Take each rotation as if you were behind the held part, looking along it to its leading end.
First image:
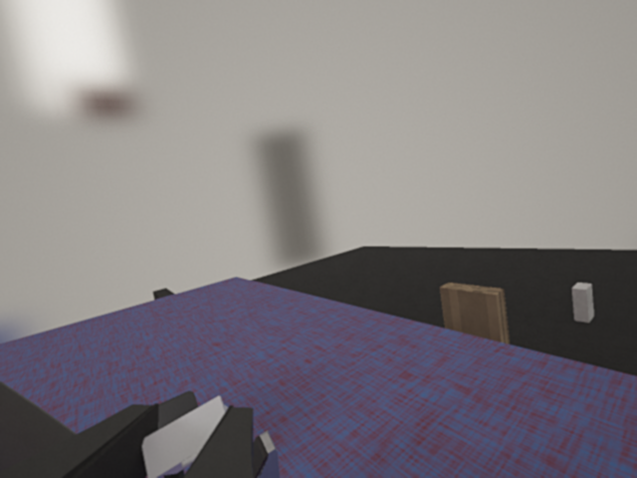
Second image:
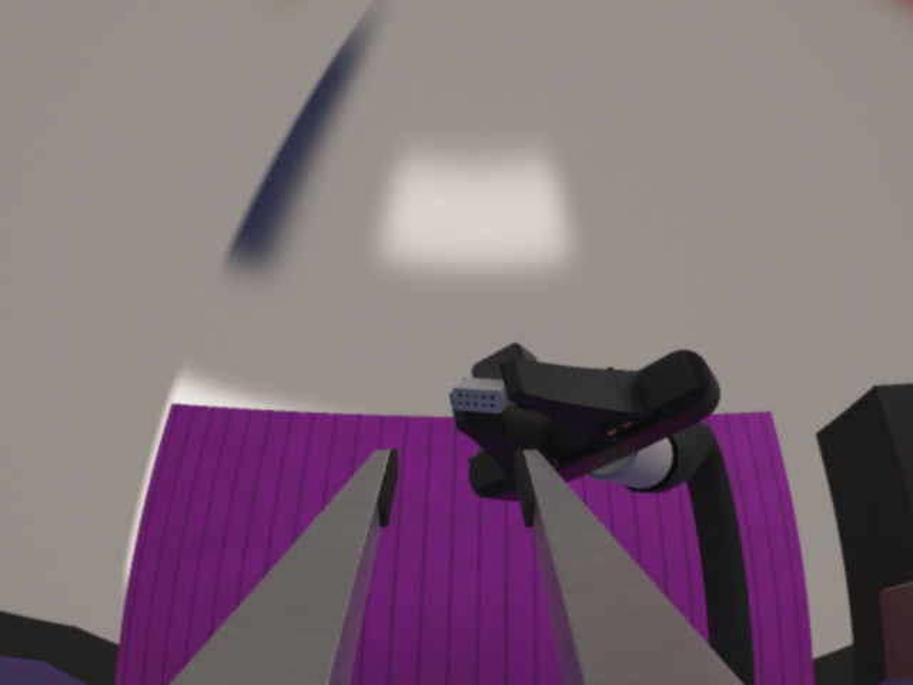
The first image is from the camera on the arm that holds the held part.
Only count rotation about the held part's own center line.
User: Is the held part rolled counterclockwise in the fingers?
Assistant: Yes

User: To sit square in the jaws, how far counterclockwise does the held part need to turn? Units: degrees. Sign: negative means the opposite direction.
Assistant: -32
